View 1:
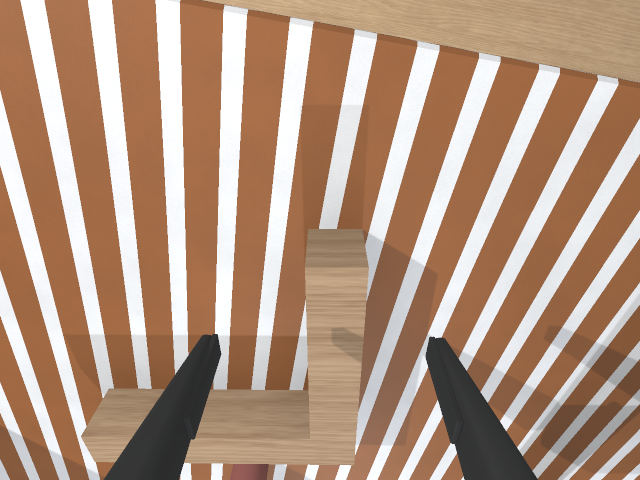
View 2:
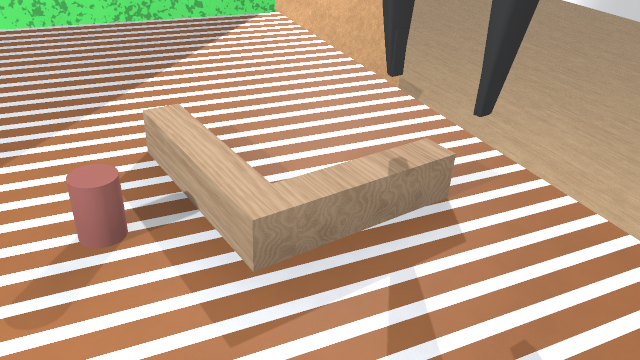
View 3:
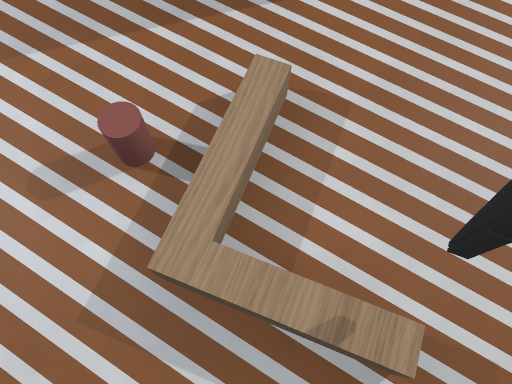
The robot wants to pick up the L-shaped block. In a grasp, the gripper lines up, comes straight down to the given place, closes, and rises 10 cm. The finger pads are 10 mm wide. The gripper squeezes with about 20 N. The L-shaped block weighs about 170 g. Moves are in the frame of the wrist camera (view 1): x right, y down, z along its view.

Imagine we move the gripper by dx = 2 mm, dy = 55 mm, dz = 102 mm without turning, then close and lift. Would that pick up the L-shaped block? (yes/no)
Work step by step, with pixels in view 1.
Open fingertips: [267, 386] and [384, 387]
Their height above the table: 12 mm
Way in: clear.
The fingers overlap it by 23 mm from their tips.
Width at the pads: 27 mm
Once gripped, the pads press on it head-on.
Weight: about 170 g
Center of mass: [268, 393], 41 mm horizontally from the middle of where it's gripped
The pads can hold that.
Answer: yes

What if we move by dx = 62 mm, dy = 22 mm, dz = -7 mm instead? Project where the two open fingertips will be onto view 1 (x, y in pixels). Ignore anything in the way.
[395, 412] and [615, 416]

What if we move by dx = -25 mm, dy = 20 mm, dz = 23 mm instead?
[175, 376] and [351, 379]
